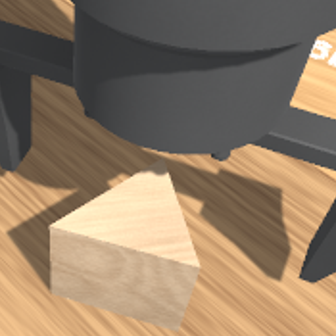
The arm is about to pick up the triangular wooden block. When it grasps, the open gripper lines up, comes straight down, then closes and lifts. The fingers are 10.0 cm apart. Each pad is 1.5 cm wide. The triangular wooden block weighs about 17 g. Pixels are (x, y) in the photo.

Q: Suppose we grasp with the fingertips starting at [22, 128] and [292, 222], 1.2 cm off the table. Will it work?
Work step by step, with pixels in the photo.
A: Way in: clear.
Between the pads: nothing. They close 0.7 cm to the side of it.
Answer: No.
